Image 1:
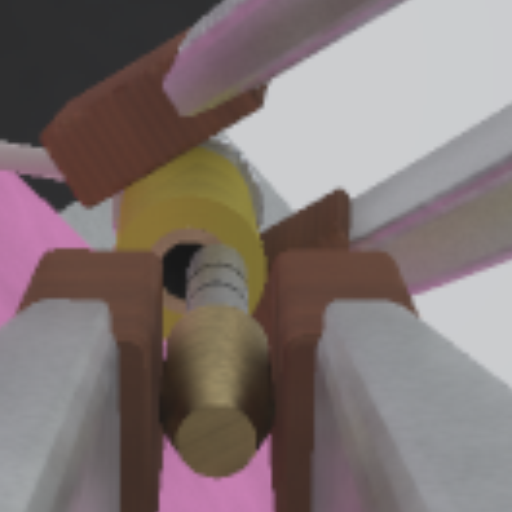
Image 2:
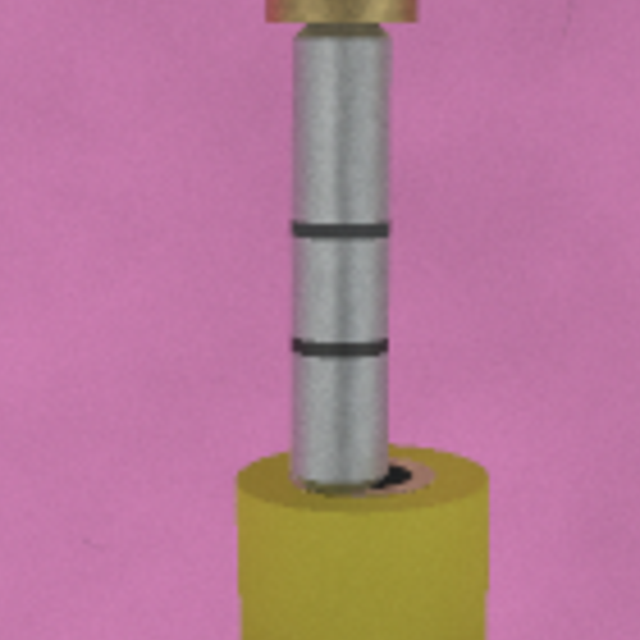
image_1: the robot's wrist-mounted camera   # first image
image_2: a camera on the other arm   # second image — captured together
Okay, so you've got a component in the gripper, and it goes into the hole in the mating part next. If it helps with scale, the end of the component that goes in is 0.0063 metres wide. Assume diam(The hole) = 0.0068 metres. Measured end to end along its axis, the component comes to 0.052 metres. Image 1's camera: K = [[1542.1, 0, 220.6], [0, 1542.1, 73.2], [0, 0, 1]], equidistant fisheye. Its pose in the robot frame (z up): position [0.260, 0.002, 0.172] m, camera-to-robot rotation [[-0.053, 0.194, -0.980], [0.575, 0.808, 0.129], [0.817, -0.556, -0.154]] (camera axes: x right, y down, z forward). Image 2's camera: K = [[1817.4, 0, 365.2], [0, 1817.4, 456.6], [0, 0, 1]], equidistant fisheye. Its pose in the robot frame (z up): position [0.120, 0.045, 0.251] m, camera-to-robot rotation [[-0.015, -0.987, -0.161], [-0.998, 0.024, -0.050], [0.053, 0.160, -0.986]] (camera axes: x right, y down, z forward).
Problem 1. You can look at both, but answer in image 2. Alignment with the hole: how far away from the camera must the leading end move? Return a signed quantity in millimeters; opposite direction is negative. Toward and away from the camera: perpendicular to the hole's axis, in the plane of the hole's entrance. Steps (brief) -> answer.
Image 2: leading end at (339, 484), hole at (362, 476)
Image 1: leading end at (217, 269), hole at (189, 271)
Let g be the gap along the axis, d the offset away from image 2's camera, and s the offset to the right in image 2
s ≈ -1.5 mm
In image 2 it looks -0.5 mm out along the axis: 0.96 g + 0.27 d = -0.5
In image 1 it looks 3.1 mm across the axis (right is positive): -0.86 d - 0.5 s = 3.1
Solving: g = 0.2 mm, d = -2.7 mm
Final answer: +2.7
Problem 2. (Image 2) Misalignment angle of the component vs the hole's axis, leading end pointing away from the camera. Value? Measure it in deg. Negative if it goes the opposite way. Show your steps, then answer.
If it were straight, the component would be seen about 74° from end-on
It's seen about 75° from end-on
Its back end leans 75 - 74 = 1° farther from the camera, so its leading end points closer to the camera
Final answer: -1
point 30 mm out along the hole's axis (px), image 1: (193, 355)
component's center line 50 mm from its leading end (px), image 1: (216, 431)
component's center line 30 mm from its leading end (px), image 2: (342, 22)
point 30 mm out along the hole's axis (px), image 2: (357, 24)
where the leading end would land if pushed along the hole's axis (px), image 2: (339, 487)
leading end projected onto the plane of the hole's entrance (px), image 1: (217, 269)
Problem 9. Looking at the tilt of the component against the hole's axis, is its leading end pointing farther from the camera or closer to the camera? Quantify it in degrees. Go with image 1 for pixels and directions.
0°
